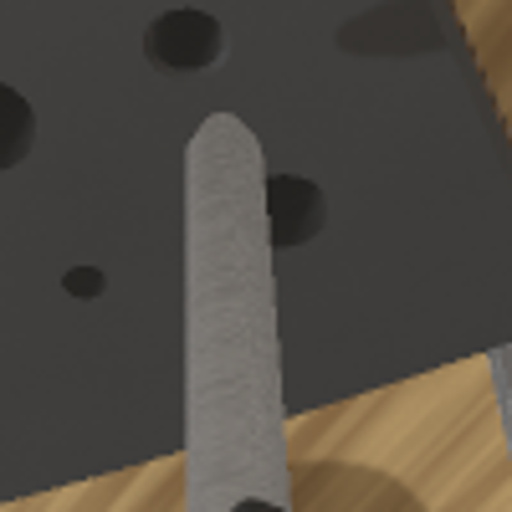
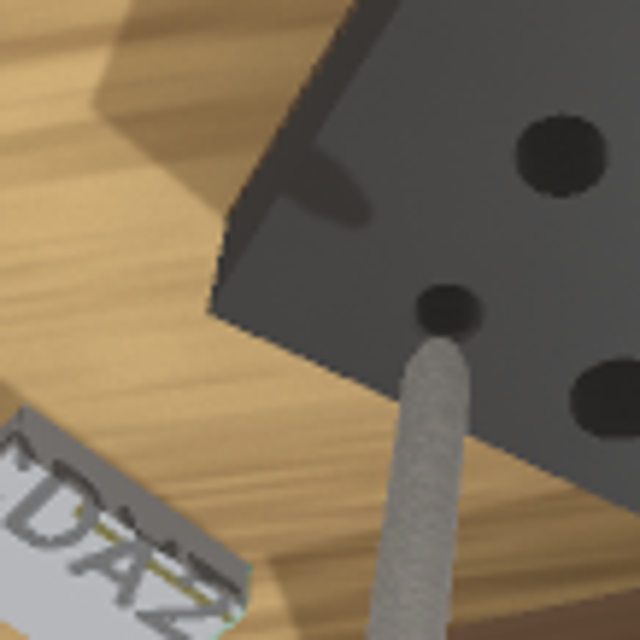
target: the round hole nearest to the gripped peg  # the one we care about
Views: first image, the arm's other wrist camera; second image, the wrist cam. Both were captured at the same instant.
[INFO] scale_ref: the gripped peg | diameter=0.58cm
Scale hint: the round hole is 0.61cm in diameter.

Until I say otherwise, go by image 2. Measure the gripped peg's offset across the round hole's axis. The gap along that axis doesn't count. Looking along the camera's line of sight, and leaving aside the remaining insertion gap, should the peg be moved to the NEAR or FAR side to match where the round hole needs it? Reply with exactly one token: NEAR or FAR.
FAR
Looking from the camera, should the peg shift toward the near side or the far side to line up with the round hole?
Far side
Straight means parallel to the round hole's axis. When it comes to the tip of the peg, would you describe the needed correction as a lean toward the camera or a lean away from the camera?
Away
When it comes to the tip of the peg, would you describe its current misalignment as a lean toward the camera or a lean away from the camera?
Toward
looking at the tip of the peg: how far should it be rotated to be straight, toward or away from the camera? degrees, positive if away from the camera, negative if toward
+2°
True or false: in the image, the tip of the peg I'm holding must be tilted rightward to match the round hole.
False
